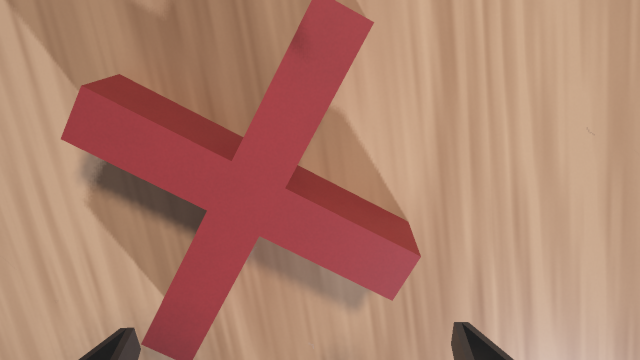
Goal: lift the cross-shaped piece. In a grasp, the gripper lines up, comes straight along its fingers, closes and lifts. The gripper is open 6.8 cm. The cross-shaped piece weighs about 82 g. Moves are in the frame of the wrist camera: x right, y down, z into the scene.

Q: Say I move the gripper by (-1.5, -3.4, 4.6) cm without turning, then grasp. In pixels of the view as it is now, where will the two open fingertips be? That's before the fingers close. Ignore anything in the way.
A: (140, 181) and (364, 175)

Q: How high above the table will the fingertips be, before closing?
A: 1.5 cm

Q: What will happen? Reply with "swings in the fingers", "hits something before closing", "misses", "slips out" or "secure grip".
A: secure grip
